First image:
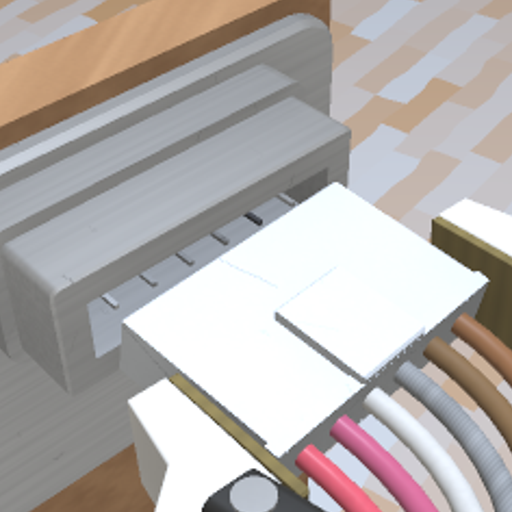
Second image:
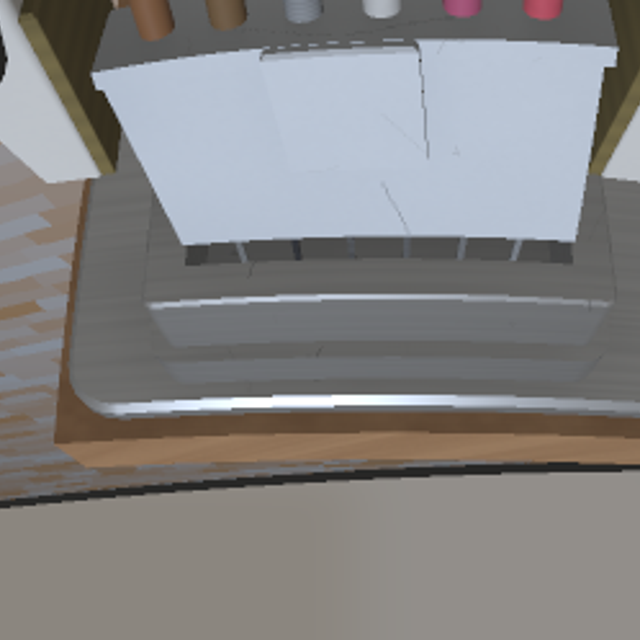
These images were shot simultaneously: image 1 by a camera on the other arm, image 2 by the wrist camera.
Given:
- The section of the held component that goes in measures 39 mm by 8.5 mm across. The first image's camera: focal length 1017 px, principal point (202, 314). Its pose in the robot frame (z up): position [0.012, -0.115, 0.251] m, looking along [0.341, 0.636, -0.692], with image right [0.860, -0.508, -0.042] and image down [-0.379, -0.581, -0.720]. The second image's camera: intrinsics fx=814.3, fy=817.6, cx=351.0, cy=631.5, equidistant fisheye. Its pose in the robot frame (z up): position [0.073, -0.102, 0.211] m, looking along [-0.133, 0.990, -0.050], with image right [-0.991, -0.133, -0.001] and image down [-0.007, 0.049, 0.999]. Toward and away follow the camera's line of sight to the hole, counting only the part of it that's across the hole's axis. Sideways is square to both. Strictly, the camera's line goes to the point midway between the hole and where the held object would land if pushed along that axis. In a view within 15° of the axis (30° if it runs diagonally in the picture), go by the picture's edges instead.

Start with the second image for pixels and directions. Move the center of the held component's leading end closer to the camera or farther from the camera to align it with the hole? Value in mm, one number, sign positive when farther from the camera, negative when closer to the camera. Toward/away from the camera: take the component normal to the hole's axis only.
-0.1
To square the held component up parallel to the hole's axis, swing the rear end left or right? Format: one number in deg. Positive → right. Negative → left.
5
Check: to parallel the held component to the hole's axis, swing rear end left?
no
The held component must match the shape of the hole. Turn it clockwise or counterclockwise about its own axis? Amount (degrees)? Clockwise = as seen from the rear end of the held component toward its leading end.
counterclockwise, 3°
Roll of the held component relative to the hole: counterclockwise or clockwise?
clockwise
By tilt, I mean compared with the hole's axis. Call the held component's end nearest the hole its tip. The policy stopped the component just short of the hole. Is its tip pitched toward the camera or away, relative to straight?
Its tip is pitched toward the camera.
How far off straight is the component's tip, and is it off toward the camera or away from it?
8°, toward the camera
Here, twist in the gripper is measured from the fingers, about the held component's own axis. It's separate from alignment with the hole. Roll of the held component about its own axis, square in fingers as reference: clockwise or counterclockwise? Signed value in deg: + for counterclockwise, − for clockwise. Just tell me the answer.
-4
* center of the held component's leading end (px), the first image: (232, 268)
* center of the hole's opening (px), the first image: (217, 258)
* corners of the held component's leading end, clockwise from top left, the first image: (120, 319), (334, 180), (322, 226), (117, 366)
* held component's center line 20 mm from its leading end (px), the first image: (353, 359)
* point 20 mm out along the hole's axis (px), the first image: (327, 340)
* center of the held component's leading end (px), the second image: (376, 206)
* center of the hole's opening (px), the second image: (378, 220)
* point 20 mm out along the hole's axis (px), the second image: (378, 98)
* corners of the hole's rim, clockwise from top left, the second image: (191, 192), (565, 190), (573, 264), (185, 266)
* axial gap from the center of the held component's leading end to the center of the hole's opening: 2.6 mm
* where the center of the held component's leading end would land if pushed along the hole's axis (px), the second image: (376, 219)
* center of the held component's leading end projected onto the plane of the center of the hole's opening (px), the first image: (218, 258)
